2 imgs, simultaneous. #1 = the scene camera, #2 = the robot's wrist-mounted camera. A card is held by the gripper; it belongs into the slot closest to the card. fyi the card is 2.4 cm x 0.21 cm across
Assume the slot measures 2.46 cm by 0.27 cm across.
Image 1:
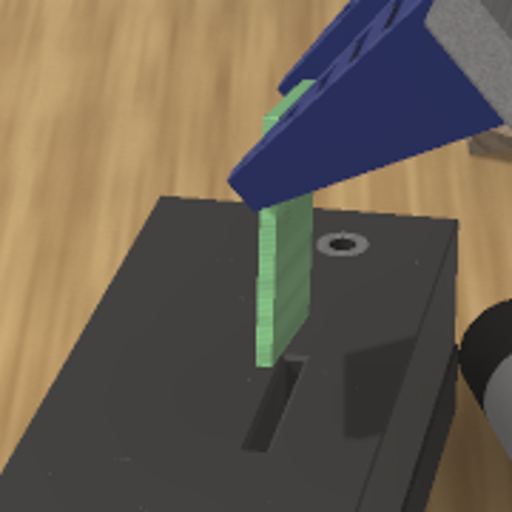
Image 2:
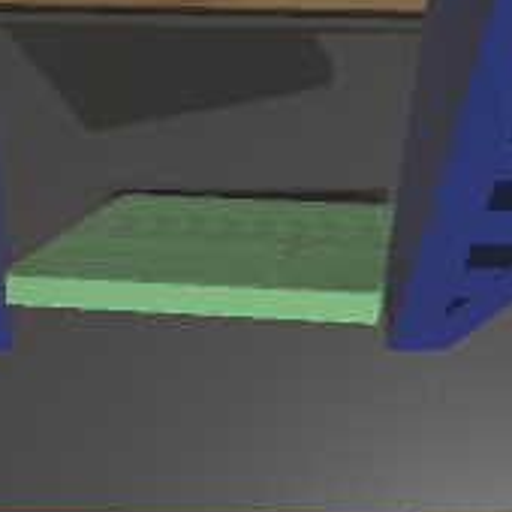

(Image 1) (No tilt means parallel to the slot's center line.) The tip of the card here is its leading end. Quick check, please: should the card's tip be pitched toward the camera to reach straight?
No
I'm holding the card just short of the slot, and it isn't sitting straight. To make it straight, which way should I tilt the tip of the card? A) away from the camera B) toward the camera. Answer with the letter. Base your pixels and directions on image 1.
A
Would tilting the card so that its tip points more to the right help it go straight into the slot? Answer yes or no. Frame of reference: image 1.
yes
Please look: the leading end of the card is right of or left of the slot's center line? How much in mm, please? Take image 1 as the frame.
right, 1.1 mm
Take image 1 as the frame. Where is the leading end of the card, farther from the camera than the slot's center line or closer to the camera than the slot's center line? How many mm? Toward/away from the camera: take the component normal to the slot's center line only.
closer, 1.2 mm
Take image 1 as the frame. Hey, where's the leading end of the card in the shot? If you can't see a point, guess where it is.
(283, 340)
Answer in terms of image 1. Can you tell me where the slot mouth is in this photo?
(276, 401)
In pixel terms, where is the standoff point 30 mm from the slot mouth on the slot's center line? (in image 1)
(272, 198)
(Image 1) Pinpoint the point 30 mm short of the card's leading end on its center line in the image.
(290, 113)
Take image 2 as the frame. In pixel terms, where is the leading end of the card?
(263, 211)
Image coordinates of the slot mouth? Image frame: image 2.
(247, 206)
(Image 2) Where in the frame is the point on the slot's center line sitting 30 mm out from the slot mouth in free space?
(267, 279)
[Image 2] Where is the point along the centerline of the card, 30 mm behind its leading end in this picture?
(193, 290)
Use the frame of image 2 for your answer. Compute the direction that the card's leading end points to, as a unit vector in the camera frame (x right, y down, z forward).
[0.14, -0.35, 0.93]
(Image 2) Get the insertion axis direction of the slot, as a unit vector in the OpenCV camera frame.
[-0.07, -0.36, 0.93]
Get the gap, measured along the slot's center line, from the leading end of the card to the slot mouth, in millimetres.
10.0 mm
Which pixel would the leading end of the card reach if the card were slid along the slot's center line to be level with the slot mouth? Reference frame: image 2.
(257, 192)
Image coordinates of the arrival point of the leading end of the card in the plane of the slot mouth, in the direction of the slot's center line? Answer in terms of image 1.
(284, 405)
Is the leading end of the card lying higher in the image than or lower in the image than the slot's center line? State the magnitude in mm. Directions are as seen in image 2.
higher, 1.3 mm
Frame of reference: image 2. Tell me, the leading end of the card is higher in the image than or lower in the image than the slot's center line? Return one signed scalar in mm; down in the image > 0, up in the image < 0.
-1.3
